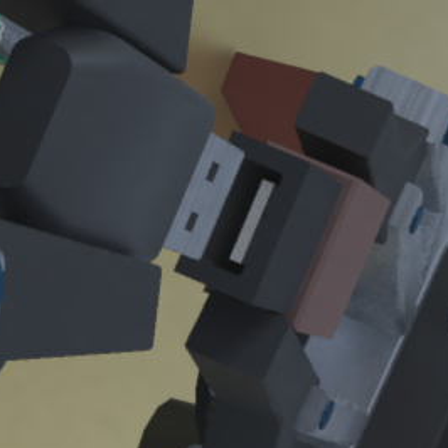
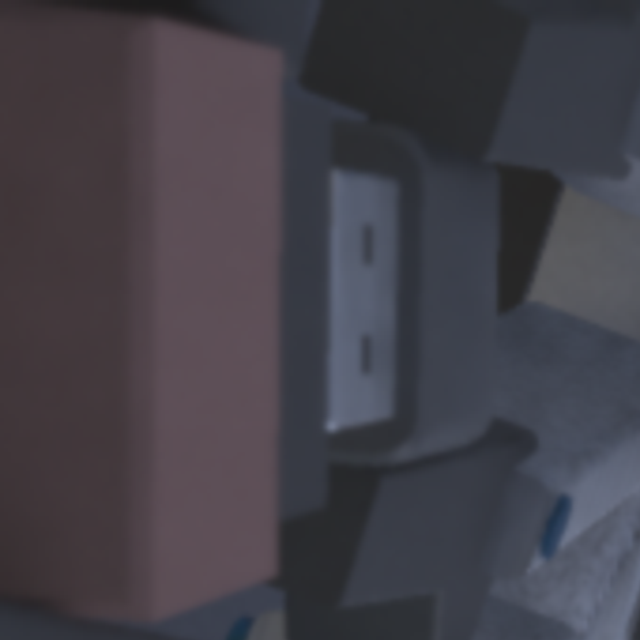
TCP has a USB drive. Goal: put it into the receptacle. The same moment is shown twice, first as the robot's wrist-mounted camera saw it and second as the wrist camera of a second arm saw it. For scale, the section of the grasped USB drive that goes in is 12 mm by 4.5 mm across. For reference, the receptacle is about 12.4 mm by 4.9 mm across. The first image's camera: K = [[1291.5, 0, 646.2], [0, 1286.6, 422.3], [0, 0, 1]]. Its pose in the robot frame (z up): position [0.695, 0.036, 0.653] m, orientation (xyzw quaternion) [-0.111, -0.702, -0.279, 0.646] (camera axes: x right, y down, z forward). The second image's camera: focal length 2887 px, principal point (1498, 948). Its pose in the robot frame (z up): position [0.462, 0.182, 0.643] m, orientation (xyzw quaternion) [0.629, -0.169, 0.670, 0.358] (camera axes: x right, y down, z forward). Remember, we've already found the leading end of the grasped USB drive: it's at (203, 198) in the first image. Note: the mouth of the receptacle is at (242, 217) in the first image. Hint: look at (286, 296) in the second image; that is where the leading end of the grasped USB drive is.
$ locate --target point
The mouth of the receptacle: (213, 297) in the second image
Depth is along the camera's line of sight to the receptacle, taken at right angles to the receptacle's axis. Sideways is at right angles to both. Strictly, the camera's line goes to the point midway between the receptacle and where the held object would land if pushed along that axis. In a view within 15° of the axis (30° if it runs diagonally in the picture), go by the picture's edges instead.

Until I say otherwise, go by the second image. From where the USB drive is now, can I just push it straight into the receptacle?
Yes. It's lined up and straight, so slide it straight in.
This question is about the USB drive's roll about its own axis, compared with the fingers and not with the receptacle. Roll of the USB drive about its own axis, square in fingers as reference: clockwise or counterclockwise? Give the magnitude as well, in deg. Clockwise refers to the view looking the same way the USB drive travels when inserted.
16° clockwise
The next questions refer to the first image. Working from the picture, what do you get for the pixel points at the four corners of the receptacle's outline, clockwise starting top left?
(243, 156), (284, 174), (240, 277), (199, 260)
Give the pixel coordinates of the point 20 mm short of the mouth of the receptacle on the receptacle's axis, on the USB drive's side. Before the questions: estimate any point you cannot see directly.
(167, 182)
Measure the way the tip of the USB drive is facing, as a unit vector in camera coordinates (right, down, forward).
[0.04, 0.01, 1.00]
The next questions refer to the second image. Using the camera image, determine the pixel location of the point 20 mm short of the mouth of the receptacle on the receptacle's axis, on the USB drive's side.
(333, 292)
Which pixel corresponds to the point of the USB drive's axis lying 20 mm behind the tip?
(388, 293)
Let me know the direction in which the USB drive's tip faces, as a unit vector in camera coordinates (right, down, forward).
[0.13, 0.23, -0.97]
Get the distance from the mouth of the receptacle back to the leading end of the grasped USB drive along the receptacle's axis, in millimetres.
11.3
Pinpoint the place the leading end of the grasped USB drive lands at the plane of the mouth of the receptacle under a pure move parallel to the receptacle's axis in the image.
(214, 299)
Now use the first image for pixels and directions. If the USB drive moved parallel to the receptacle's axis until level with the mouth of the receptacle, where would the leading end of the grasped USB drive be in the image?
(242, 216)
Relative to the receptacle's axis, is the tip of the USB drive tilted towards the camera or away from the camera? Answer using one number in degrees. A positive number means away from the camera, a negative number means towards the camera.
0
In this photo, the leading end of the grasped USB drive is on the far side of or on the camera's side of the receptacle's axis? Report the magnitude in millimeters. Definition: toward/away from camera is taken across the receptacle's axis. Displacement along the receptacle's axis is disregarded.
0.0 mm
